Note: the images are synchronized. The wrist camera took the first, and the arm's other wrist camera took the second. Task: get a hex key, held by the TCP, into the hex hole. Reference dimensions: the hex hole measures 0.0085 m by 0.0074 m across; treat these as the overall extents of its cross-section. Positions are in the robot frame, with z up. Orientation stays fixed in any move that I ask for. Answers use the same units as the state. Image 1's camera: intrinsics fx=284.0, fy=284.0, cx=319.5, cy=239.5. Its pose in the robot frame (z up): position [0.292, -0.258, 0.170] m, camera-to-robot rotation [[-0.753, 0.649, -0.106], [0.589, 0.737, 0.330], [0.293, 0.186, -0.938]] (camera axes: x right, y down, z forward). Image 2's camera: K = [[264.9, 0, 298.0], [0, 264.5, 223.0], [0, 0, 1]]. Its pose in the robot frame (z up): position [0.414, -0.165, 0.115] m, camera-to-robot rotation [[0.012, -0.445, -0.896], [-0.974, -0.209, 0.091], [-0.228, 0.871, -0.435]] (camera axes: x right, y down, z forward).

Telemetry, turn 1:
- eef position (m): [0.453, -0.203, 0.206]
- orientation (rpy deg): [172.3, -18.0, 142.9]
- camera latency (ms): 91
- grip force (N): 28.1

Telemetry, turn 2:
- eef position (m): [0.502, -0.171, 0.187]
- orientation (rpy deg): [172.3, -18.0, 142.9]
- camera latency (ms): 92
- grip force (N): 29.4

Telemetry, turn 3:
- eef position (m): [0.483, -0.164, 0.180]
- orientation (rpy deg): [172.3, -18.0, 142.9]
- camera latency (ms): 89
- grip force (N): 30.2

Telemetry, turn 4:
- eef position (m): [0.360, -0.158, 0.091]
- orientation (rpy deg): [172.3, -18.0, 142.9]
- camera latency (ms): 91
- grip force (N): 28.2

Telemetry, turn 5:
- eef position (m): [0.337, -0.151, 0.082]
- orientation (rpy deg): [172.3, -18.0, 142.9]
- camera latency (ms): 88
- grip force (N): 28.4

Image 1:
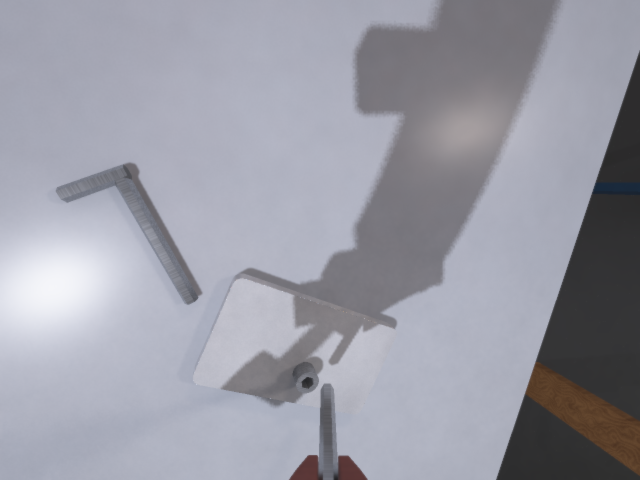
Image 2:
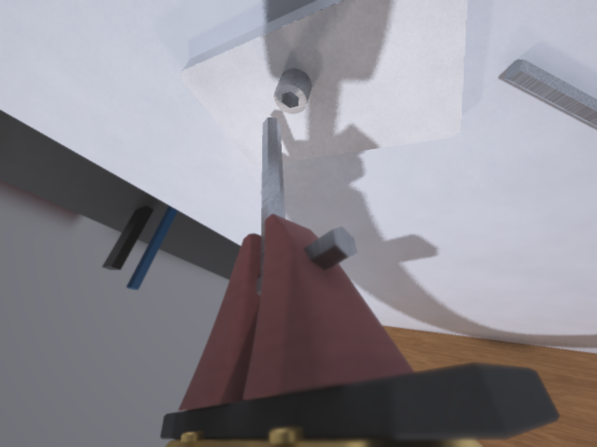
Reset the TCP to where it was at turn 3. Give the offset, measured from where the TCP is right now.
[0.146, -0.013, 0.098]
